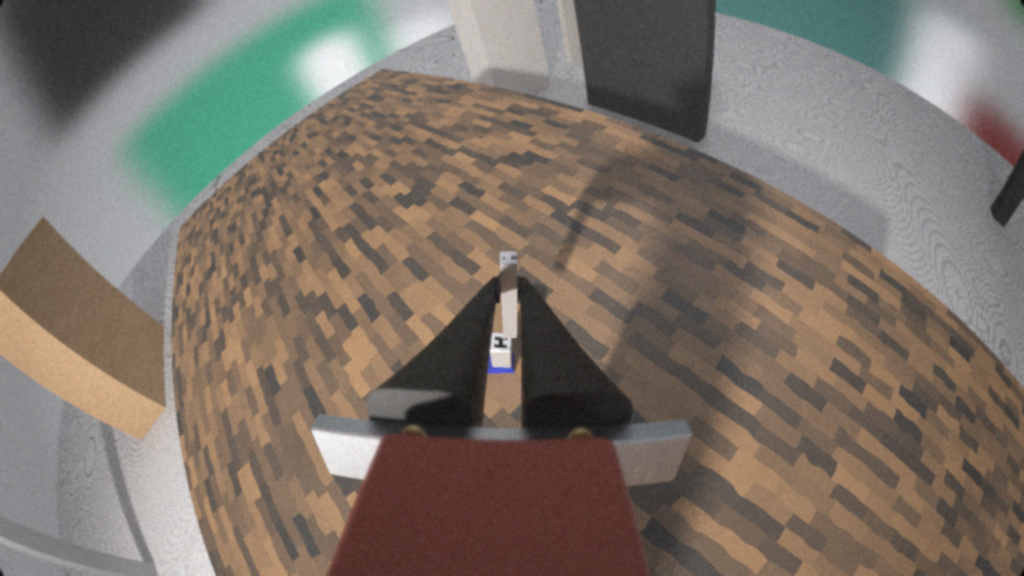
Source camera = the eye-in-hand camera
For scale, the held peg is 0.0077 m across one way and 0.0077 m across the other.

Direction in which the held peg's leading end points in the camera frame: [0.01, 0.66, 0.75]
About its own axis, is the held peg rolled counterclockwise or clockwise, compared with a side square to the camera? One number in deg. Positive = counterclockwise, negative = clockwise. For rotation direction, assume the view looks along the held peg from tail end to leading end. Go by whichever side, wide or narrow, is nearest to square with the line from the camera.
-2
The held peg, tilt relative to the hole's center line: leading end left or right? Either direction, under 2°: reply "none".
none
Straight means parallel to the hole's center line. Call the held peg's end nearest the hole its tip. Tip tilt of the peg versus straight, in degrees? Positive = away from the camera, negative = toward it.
-7°
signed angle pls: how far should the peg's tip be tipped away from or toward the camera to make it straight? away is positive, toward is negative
+7°
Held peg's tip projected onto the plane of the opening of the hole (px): (510, 342)
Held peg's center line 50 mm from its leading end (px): (508, 273)
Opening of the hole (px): (500, 341)
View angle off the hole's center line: 26°
